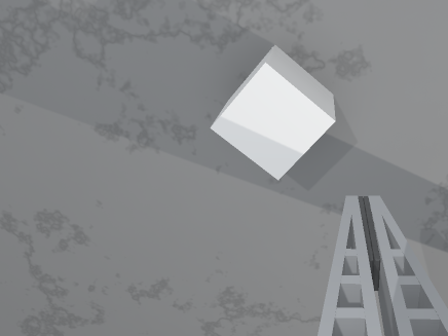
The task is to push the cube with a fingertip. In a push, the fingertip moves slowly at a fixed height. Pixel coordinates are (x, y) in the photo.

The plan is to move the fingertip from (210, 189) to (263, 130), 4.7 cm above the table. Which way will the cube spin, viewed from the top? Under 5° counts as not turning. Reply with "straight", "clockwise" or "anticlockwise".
straight
